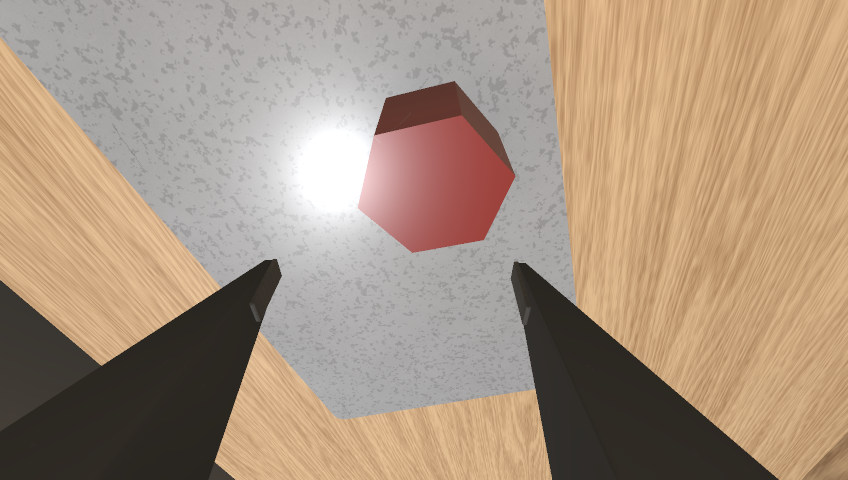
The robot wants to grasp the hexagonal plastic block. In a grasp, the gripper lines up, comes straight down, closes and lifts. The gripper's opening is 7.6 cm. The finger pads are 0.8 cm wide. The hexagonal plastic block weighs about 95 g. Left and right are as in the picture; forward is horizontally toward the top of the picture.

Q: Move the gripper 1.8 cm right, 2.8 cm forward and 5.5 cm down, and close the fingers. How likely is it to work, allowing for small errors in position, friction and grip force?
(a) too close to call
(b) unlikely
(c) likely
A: a

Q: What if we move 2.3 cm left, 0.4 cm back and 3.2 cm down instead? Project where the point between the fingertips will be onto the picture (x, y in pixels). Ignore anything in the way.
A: (345, 222)

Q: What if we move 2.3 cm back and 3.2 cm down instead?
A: (403, 260)

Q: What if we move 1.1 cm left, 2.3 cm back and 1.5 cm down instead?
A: (373, 285)
